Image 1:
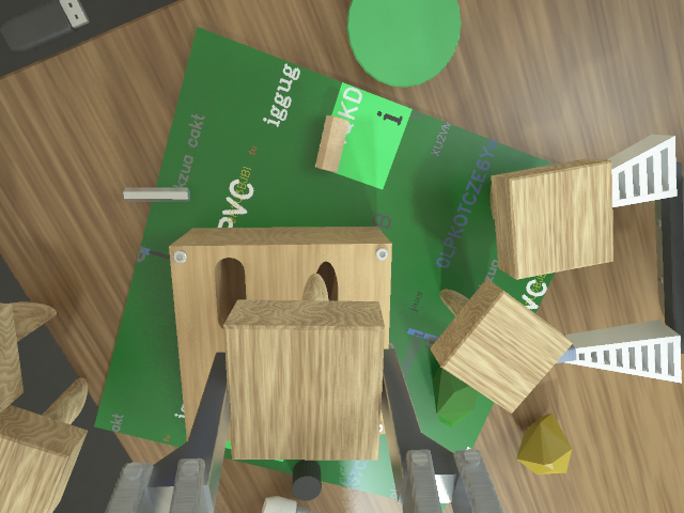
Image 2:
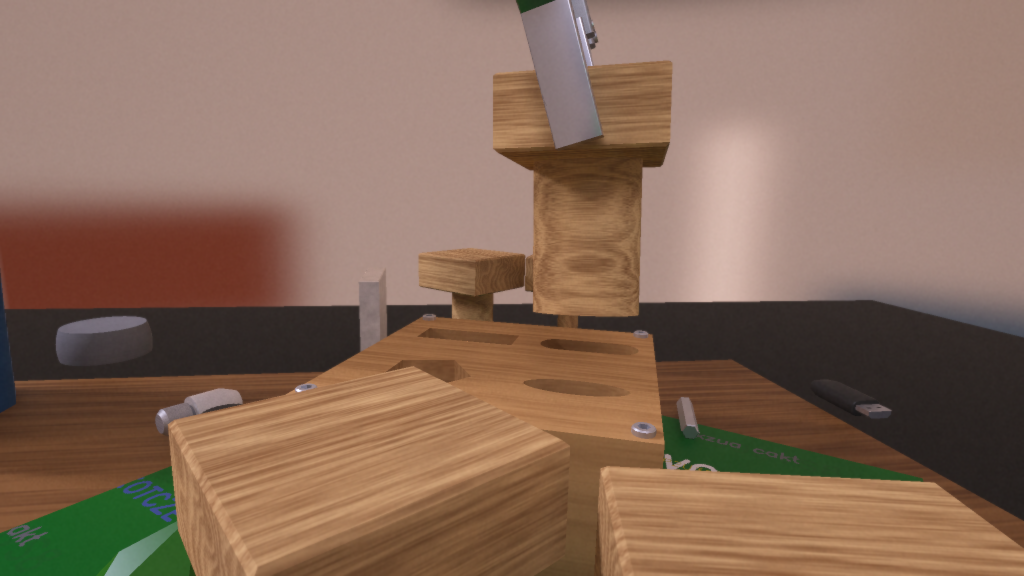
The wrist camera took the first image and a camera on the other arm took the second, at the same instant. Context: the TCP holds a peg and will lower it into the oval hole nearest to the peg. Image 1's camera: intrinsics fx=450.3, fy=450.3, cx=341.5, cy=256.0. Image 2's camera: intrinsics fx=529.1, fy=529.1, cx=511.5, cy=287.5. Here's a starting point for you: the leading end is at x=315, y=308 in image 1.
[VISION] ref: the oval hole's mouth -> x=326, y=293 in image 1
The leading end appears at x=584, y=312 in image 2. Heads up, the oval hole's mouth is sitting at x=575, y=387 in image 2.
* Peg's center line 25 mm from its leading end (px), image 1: x=312, y=330
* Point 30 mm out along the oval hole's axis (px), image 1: x=328, y=313
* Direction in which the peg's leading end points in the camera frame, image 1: [-0.01, -0.28, 0.96]
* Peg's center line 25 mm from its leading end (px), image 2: x=585, y=241
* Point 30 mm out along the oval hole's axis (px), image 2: x=579, y=303
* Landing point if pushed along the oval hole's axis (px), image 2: x=581, y=381
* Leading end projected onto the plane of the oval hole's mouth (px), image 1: x=314, y=292

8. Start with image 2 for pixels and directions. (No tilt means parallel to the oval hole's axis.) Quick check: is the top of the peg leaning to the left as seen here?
Yes.

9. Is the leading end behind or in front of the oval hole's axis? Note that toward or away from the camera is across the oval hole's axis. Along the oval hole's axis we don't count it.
Behind

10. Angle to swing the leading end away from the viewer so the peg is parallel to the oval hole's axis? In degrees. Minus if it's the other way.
4

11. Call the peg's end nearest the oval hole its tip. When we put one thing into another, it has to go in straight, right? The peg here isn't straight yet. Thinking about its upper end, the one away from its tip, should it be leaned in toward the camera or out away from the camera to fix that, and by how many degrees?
In toward the camera, 4 degrees.

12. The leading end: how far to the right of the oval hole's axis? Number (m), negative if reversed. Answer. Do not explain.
0.0018

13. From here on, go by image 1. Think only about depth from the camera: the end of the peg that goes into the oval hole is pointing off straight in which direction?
Toward the camera

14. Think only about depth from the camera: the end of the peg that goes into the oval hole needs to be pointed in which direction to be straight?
Away from the camera
